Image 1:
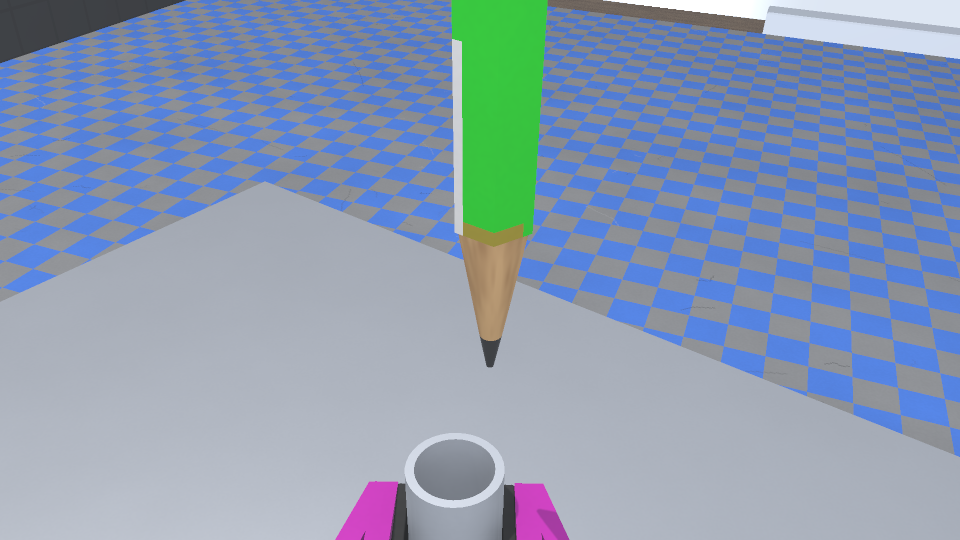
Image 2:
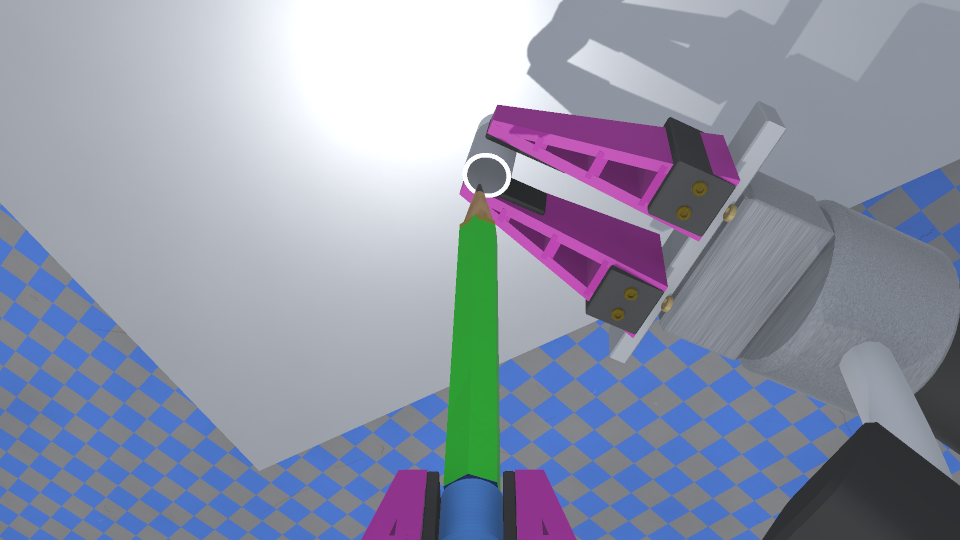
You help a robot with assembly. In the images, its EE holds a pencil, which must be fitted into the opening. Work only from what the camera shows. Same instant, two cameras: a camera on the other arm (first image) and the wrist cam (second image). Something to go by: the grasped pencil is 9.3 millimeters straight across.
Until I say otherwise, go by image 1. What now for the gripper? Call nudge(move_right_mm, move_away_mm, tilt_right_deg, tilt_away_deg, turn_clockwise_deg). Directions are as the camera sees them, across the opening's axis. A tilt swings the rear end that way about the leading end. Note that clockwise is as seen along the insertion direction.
nudge(-4.5, -1.7, 0, 7, 0)
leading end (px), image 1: (489, 364)
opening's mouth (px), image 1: (454, 468)
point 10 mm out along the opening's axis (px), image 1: (454, 412)
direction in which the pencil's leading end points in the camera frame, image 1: [-0.01, 0.77, 0.64]
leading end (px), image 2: (479, 185)
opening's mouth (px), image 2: (486, 175)
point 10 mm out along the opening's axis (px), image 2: (482, 191)
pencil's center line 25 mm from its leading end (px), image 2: (478, 237)
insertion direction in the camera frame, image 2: [0.12, -0.52, 0.84]
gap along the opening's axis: 16.4 mm
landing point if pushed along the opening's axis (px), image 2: (487, 159)
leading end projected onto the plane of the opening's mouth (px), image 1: (488, 459)

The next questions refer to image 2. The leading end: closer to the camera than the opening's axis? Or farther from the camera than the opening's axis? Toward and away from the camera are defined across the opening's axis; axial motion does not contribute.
closer
